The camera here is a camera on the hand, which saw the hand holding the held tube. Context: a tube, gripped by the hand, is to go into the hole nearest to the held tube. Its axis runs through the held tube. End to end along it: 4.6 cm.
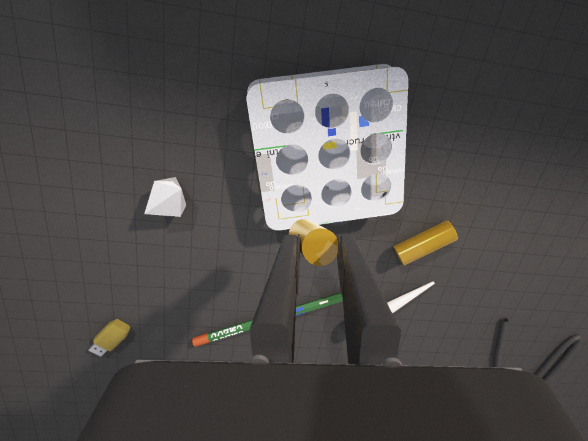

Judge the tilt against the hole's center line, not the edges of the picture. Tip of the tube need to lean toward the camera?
Yes

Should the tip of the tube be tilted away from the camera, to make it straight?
No

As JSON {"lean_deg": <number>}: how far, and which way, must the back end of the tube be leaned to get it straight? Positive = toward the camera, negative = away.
{"lean_deg": -21}

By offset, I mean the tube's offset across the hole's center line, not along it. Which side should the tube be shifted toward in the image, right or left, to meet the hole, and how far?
Right, 1.2 mm

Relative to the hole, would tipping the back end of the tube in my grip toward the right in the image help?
No

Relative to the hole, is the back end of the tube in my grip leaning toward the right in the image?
Yes

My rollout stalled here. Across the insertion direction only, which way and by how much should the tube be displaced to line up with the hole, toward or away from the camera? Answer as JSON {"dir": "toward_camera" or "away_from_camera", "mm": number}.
{"dir": "toward_camera", "mm": 4.3}

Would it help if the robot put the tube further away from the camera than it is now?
No
